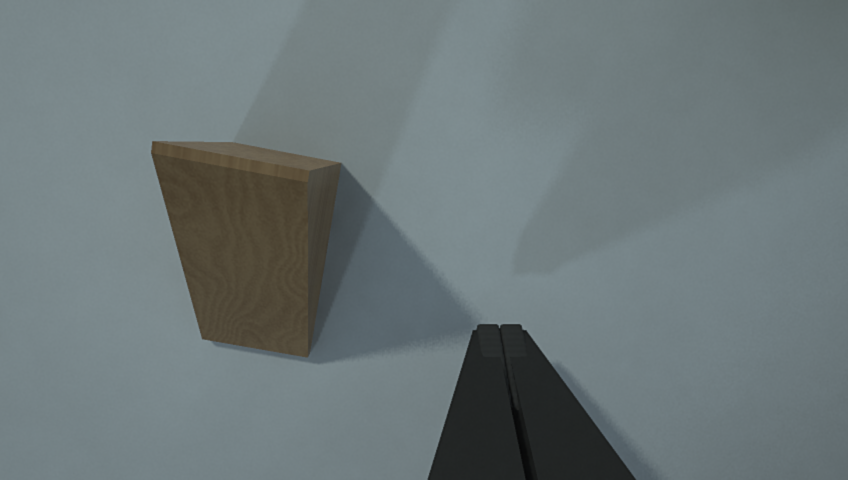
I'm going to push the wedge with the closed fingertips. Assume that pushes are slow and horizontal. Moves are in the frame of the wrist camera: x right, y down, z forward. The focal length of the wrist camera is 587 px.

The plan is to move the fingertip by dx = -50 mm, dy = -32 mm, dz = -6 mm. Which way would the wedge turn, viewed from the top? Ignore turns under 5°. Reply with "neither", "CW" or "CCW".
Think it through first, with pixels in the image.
The push goes from (497, 336) to (273, 194).
In the image, it goes mostly left.
The center of mass is at (260, 231).
The push's line passes above the center of mass.
Pushing left, above the center of mass, turns it counterclockwise.
Answer: CCW
